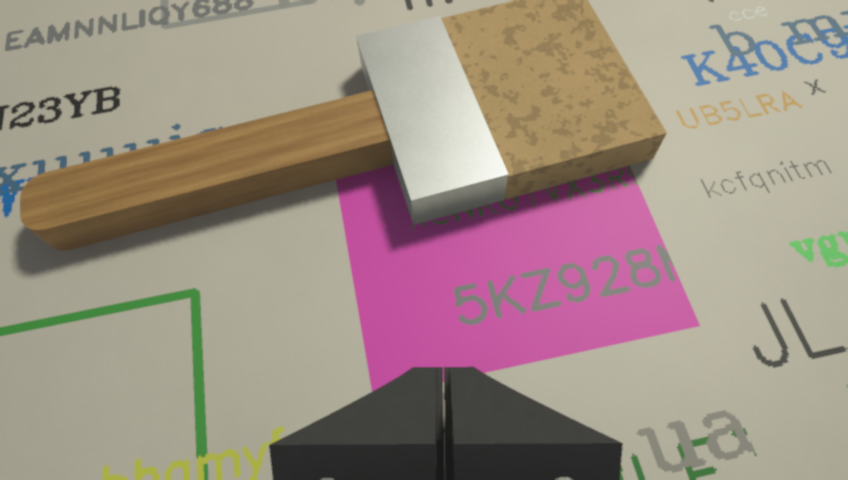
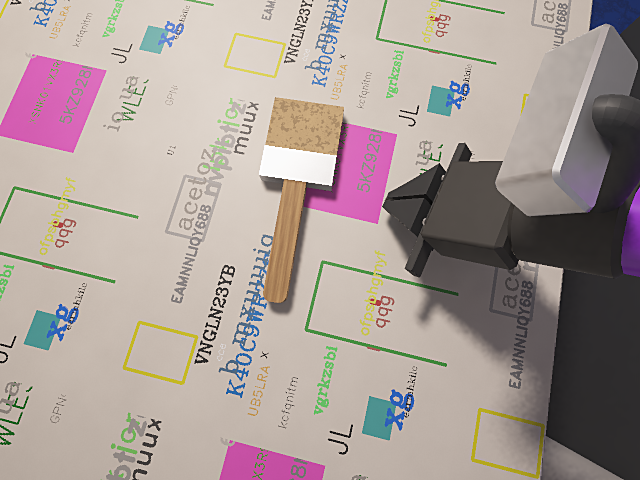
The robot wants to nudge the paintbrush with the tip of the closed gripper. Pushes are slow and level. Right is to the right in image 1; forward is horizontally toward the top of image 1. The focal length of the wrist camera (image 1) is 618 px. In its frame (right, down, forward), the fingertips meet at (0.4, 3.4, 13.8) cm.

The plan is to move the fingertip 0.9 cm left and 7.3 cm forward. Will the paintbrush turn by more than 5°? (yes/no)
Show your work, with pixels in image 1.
The push goes from (443, 391) to (405, 129).
In image 1, it goes mostly up.
The center of mass is at (406, 121). Projected to the push's height, it's at (405, 115).
The push's line passes through the center of mass.
Pushing up, through the center of mass, slides it with almost no turn.
Answer: no
